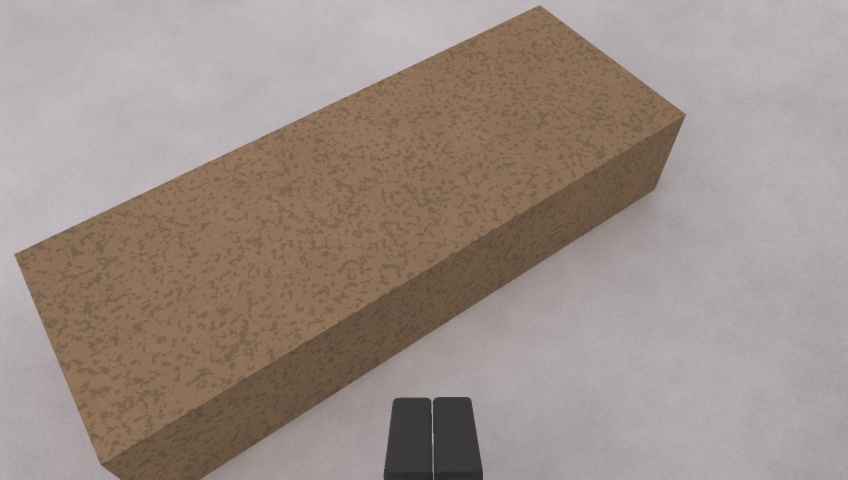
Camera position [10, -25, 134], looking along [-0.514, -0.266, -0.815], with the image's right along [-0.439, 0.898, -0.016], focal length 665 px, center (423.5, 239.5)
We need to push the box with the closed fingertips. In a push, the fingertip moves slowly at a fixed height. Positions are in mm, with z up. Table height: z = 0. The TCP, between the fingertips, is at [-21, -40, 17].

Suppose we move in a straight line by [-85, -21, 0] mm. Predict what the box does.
It slides, and turns counterclockwise by about 25° (seen from above).

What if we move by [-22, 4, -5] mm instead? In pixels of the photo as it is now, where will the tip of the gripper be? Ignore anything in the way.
[498, 382]
